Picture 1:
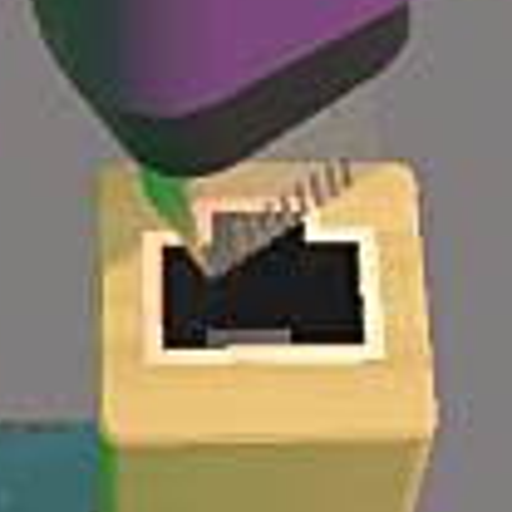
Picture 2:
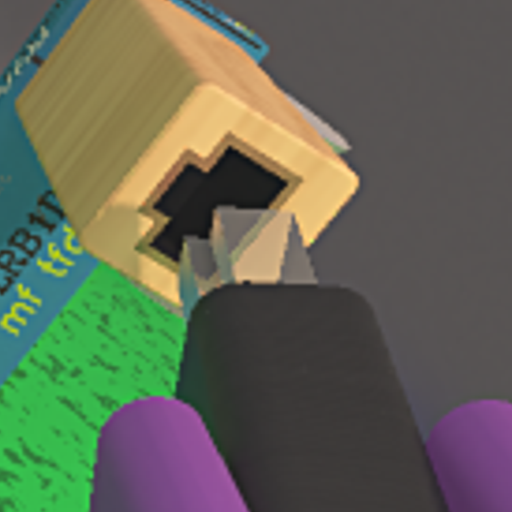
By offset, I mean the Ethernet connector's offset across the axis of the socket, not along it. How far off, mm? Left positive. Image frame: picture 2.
1 mm
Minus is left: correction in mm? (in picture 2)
1 mm
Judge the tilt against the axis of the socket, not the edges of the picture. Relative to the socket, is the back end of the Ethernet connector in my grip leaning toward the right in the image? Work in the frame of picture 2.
No
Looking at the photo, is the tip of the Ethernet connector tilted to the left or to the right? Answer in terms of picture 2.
To the right.
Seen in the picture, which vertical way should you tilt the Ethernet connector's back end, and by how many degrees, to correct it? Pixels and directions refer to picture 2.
Up, 8°
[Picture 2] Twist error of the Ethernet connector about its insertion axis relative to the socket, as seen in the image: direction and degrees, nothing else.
counterclockwise 31°
